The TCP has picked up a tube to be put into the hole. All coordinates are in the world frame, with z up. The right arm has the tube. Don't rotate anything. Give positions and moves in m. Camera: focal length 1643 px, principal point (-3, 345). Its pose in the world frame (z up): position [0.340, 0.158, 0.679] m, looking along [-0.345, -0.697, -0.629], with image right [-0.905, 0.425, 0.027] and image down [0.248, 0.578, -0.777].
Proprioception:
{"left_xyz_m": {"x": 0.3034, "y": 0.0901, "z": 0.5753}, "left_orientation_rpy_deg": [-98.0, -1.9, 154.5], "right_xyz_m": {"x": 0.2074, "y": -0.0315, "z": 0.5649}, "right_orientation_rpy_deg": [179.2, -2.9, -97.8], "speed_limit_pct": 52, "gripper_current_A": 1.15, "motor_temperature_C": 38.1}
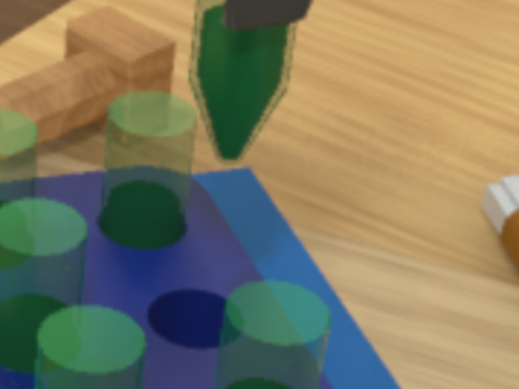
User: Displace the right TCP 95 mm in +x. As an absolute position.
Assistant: {"x": 0.3024, "y": -0.0315, "z": 0.5649}
